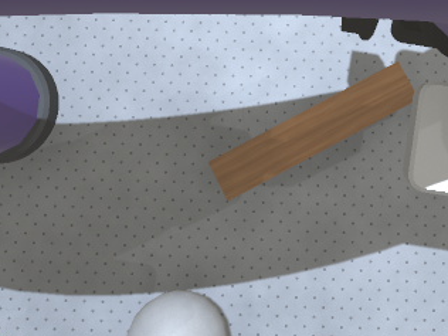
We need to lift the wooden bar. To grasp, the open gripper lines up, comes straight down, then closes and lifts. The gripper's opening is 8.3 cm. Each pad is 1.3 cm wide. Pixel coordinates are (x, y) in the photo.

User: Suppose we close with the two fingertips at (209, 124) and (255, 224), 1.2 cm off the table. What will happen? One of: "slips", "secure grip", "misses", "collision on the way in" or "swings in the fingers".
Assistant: secure grip
